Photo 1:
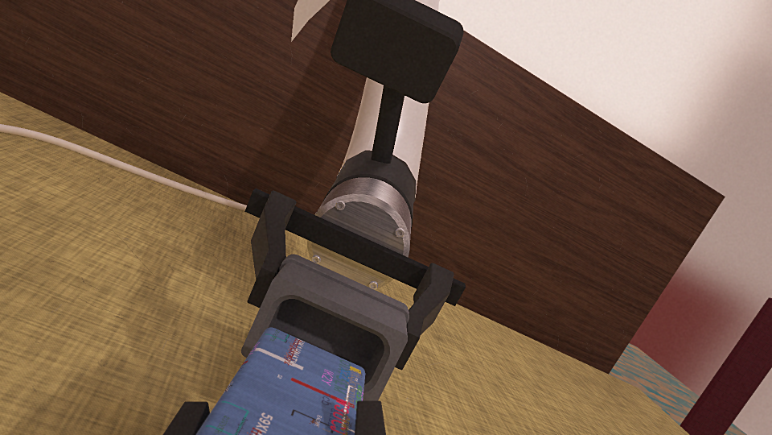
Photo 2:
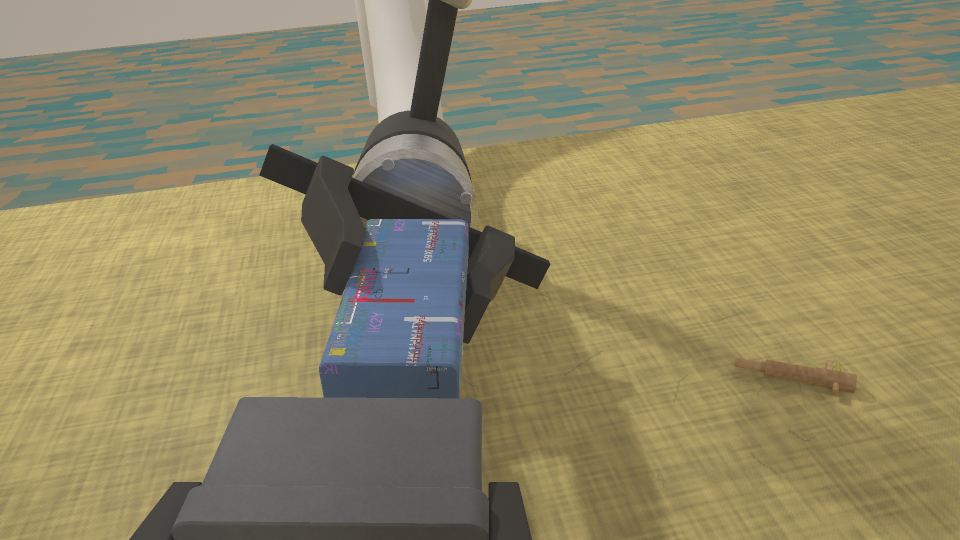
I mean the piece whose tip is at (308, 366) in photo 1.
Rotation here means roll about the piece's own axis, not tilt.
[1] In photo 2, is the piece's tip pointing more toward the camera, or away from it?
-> Toward

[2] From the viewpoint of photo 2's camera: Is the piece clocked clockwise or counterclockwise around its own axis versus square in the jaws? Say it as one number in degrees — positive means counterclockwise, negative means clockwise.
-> 25.5

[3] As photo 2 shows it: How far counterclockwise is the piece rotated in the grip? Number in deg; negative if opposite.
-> 25.5
